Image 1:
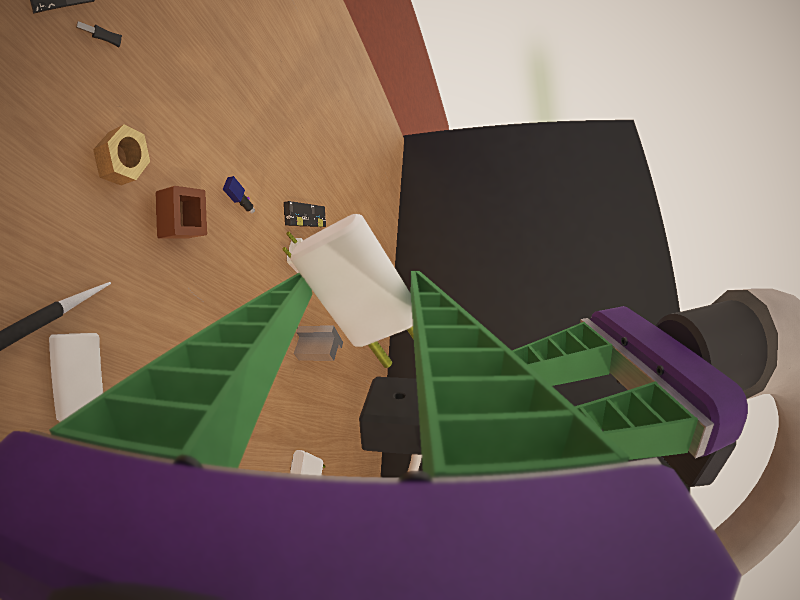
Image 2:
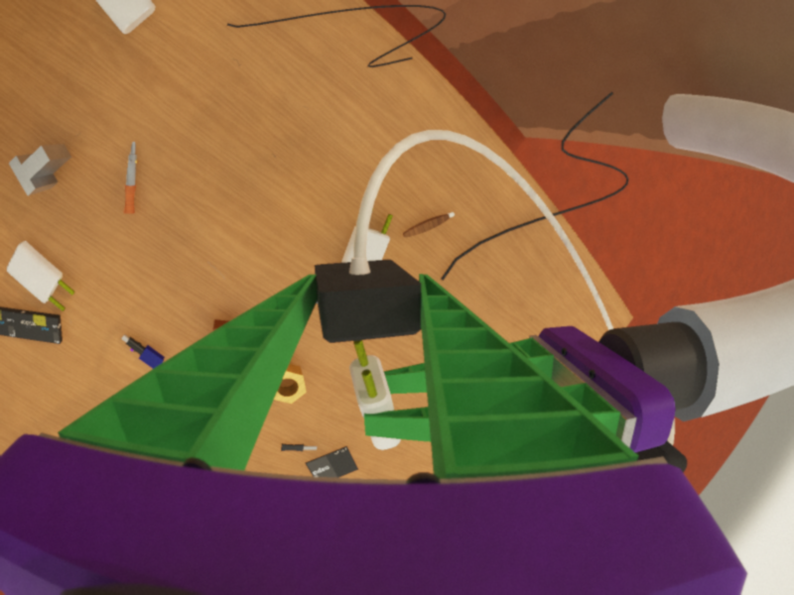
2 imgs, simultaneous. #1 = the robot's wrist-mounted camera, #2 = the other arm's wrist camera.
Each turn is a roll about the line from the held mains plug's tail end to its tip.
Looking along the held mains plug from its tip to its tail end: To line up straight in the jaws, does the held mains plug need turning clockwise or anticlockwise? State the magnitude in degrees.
5.1° clockwise
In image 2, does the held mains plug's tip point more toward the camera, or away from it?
toward
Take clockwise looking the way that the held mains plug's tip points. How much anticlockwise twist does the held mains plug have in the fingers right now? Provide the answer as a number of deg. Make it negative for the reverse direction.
-5.1
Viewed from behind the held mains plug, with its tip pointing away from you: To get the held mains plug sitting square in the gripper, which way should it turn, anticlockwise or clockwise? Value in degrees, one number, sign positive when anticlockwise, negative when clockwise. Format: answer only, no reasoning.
5.1
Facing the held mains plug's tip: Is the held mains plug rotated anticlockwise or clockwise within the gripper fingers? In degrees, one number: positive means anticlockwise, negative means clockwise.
5.1
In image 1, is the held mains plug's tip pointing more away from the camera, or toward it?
away
